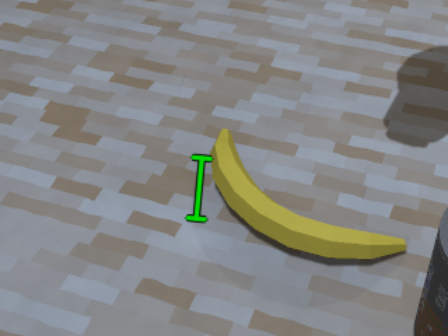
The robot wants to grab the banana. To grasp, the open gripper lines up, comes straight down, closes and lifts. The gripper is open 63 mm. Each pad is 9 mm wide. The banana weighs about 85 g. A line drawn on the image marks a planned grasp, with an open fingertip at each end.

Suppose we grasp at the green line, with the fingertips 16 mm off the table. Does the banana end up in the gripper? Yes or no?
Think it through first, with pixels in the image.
Open fingertips: (201, 158) and (196, 218)
Way in: clear.
Between the pads: nothing. They close 6 mm to the side of it.
Answer: No
